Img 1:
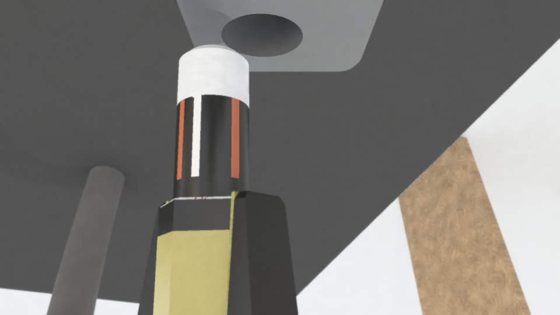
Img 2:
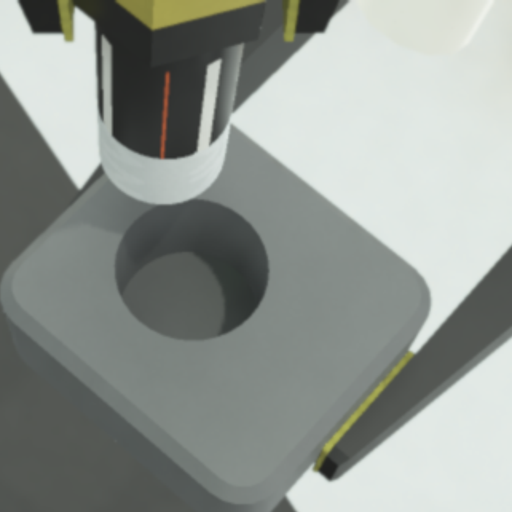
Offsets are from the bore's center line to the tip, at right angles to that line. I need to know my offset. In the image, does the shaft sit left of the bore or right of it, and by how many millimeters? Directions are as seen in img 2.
Left of it, 4.8 mm
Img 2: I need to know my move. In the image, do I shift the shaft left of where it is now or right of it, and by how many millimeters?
Right of it, 4.8 mm
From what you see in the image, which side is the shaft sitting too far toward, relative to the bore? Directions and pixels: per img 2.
The left
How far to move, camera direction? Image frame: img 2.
12.2 mm toward the camera.
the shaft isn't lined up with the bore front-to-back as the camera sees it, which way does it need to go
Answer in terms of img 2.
forward, toward the camera
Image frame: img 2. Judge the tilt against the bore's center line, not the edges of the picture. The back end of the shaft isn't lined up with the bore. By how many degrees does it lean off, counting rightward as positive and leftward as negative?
+1.7°
